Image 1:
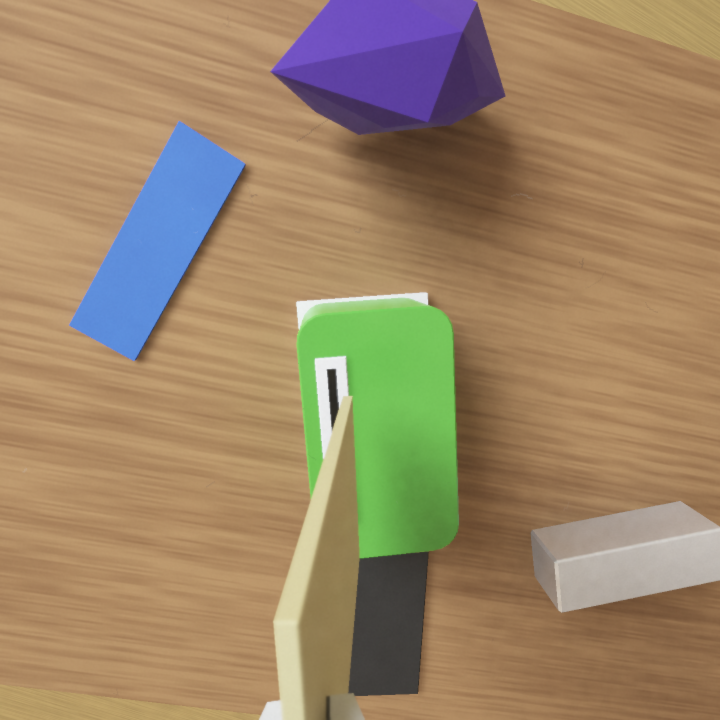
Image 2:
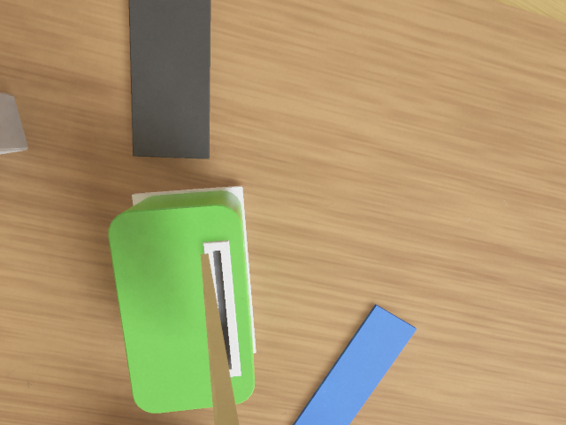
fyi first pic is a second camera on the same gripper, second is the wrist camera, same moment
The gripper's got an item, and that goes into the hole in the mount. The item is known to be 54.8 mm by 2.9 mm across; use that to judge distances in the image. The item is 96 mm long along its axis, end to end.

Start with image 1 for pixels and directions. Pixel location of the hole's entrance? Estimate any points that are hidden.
[337, 444]
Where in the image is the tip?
[351, 478]
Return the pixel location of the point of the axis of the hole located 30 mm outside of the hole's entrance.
[341, 481]
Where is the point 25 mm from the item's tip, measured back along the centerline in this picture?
[345, 519]
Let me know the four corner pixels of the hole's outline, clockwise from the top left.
[326, 369], [336, 368], [347, 515], [338, 516]
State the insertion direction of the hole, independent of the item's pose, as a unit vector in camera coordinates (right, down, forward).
[-0.08, -0.19, 0.98]
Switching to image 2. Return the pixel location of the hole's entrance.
[222, 312]
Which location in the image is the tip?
[209, 322]
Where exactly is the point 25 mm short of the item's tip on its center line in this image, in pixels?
[213, 356]
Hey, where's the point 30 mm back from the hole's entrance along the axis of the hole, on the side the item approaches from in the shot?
[218, 347]
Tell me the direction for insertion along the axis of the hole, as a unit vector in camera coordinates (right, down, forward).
[-0.08, -0.19, 0.98]
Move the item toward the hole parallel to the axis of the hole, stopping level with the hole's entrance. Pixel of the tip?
[213, 302]
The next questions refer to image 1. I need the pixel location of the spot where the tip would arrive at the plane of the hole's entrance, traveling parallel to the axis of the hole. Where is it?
[348, 455]
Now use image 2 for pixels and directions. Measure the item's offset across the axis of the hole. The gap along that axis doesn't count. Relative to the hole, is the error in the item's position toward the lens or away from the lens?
Toward the lens
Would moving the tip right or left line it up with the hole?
right
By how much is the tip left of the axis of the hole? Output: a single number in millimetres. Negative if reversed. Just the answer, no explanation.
+4.5
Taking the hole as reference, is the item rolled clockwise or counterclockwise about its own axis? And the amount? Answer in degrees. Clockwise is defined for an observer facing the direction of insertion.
1° clockwise
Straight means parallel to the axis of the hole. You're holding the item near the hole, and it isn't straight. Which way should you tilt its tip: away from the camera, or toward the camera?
toward
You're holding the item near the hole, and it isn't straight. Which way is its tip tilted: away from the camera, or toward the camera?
away
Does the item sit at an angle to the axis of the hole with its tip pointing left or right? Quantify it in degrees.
7° left
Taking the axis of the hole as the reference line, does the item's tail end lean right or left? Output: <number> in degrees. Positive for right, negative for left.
+7
